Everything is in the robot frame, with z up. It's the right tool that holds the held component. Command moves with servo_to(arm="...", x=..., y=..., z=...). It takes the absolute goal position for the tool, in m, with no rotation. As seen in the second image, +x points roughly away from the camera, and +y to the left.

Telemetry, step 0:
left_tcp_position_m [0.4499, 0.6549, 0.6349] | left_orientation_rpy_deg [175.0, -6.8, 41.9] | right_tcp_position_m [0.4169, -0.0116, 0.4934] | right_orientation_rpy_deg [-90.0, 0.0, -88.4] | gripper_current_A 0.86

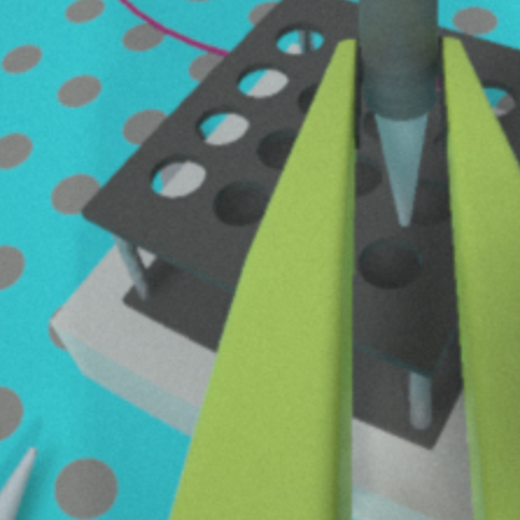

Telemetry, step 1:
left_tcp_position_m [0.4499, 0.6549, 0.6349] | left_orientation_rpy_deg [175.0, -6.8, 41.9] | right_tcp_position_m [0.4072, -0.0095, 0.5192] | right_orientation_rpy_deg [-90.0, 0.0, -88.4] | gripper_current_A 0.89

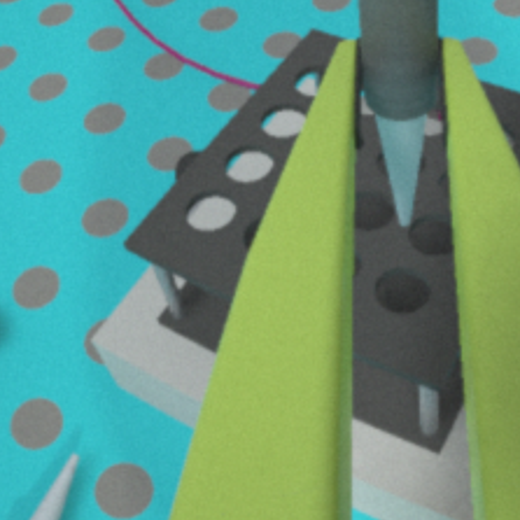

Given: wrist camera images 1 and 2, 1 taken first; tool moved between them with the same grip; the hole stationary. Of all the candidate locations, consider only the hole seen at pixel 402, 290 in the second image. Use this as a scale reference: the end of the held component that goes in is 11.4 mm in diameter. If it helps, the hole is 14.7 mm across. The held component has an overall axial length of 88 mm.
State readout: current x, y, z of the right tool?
[0.4072, -0.0095, 0.5192]
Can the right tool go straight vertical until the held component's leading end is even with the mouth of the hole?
servo_to(arm="right", x=0.4072, y=-0.0095, z=0.4913)
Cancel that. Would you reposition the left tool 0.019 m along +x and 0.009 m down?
servo_to(arm="left", x=0.4689, y=0.6549, z=0.6259)
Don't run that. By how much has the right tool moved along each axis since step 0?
[-0.0097, 0.0021, 0.0258]
